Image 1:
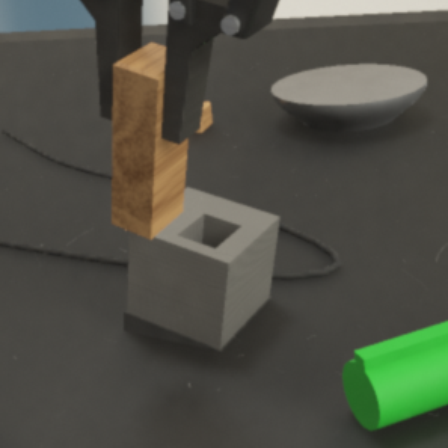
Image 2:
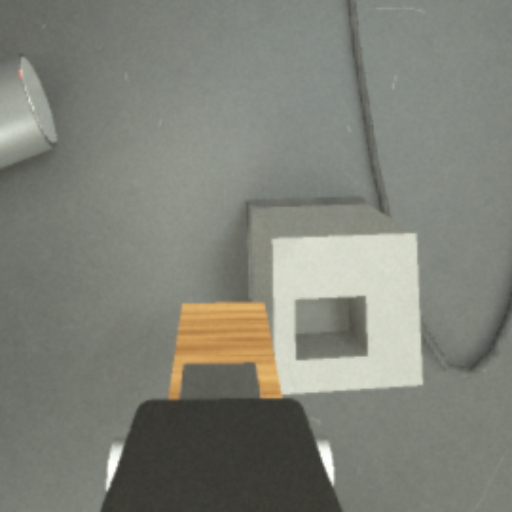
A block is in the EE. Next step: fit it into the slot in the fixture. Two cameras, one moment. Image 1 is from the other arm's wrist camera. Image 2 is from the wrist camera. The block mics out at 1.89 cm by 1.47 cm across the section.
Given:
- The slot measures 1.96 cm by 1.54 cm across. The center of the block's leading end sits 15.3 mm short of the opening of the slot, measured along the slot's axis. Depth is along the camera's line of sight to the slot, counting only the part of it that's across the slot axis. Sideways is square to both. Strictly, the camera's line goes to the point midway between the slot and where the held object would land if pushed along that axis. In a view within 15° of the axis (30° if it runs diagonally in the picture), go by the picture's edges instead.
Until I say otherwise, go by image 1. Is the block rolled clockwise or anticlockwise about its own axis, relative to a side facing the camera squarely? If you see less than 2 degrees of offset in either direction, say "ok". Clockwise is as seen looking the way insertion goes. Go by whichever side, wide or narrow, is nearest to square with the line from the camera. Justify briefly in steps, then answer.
Across its tip, its midline runs from [130, 213] to [164, 226]
Square to the camera, that would run from [127, 219] to [167, 220]
So it's rolled about 32° clockwise
Final answer: Clockwise
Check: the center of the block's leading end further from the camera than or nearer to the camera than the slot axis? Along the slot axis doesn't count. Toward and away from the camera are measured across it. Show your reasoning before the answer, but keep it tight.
Image 1: tip at [147, 219], slot at [209, 230]
Image 2: tip at [223, 333], slot at [331, 327]
Let g be the gap along the axis, d the offset away from image 1's camera, and s the offset to the right in image 1
s ≈ -21.0 mm
In image 1 it looks 1.7 mm out along the axis: 0.87 g + 0.49 d + 0.02 s = 1.7
In image 2 it looks -21.3 mm across the axis (right is positive): 1.0 d - 0.07 s = -21.3
Solving: g = 15.3 mm, d = -22.8 mm
Final answer: Nearer
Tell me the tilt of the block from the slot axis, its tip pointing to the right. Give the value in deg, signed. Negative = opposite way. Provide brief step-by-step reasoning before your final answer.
Tip at [147, 219]
50 mm back along its center line: [153, 74]
If it were straight, that would be at [154, 67]
The difference has a component of 0.9 px to the right
At about 3.52 px/mm, that's 0.9 / 3.52 = 0.3 mm
Its tail end leans asin(0.3 / 50) = 0° that way
Final answer: 0
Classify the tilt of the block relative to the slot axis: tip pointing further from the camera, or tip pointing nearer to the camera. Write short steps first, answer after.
If it were straight, the block would be seen about 61° from end-on
It's seen about 55° from end-on
Its tail end leans 61 - 55 = 6° nearer to the camera, so its tip points further from the camera
Final answer: Further
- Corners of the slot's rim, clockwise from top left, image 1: [176, 235], [204, 213], [241, 226], [215, 248]
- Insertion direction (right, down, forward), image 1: [-0.07, 0.86, 0.51]
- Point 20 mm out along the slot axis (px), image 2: [358, 368]
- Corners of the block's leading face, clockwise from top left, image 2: [186, 305], [259, 304], [260, 360], [186, 361]
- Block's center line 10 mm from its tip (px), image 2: [224, 358]
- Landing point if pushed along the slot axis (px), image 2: [217, 305]
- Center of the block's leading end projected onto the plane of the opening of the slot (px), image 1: [145, 260]
